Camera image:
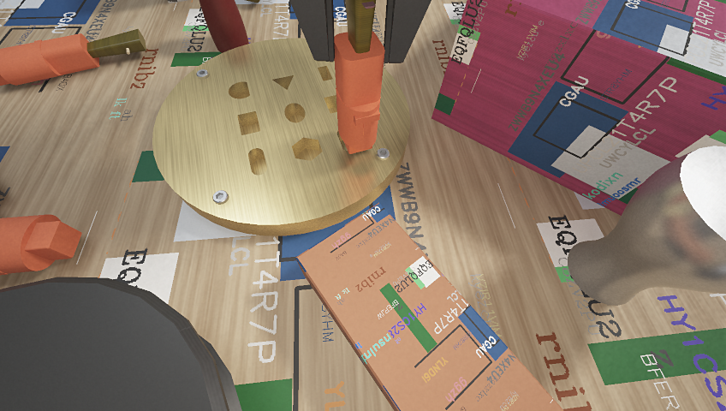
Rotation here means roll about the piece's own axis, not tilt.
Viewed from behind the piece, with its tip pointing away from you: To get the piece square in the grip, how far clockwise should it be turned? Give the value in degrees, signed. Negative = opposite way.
20
